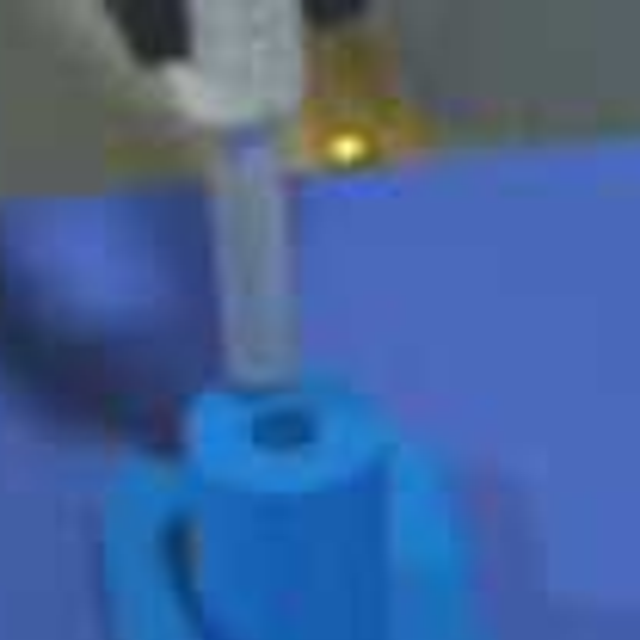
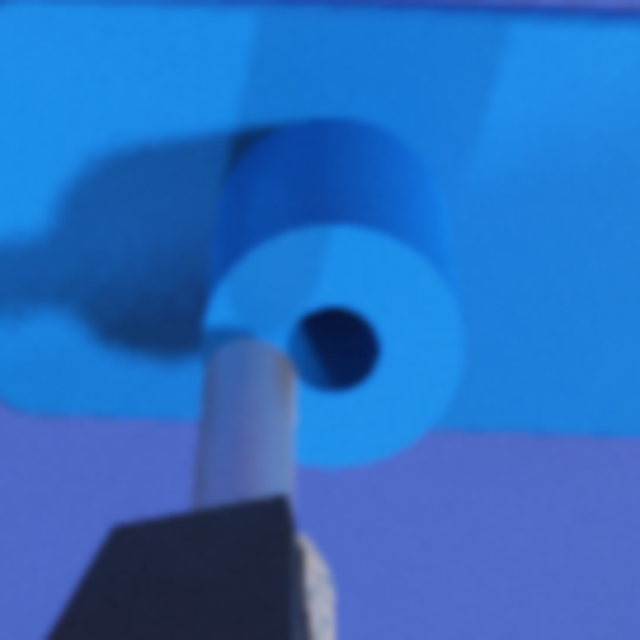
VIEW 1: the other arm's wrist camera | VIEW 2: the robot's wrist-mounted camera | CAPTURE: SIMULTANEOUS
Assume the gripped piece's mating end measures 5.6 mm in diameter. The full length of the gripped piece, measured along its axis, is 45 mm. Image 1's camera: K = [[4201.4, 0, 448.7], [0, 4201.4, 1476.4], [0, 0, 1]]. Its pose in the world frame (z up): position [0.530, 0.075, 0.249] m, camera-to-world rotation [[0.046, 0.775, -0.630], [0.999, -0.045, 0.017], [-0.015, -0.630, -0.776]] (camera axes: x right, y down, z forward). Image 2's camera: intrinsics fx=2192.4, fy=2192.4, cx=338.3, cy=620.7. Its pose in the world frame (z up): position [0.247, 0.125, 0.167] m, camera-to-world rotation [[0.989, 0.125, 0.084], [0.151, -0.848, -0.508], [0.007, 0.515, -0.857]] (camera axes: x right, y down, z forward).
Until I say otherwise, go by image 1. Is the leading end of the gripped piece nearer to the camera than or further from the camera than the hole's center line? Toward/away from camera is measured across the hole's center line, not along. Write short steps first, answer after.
Image 1: tip at [262, 373], hole at [284, 429]
Image 2: tip at [249, 375], hole at [333, 350]
Let g be the gap along the axis, d the offset away from image 1's camera, and s the offset to the right in image 1
s ≈ -1.5 mm
In image 1 it looks 4.4 mm out along the axis: 0.8 g + 0.6 d = 4.4
In image 2 it looks -5.0 mm across the axis (right is positive): -0.99 d + 0.15 s = -5.0
Solving: g = 1.9 mm, d = 4.8 mm
Final answer: further
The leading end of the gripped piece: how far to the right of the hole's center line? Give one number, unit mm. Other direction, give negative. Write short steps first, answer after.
Tip at [262, 373], hole at [284, 429]
Gap along the axis ≈ 1.8 mm
Pushed straight in, it lands at [263, 392]
Its miss has a component of 19.5 px to the left
Scale that way ≈ 12.61 px/mm
Offset = 19.5 / 12.61 = 1.5 mm
Final answer: -1.5
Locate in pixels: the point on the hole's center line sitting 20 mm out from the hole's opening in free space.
[272, 210]
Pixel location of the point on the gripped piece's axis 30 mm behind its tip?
[235, 35]
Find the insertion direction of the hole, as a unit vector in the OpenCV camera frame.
[0.01, 0.63, 0.78]
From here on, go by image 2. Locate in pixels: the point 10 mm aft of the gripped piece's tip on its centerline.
[245, 452]
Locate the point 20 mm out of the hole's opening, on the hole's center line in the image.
[335, 504]
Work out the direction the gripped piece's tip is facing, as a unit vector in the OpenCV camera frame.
[-0.01, -0.53, 0.85]
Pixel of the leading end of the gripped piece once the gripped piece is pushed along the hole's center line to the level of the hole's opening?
[250, 363]
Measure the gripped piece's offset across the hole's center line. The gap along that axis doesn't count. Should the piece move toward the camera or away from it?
toward
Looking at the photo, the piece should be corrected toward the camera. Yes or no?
Yes
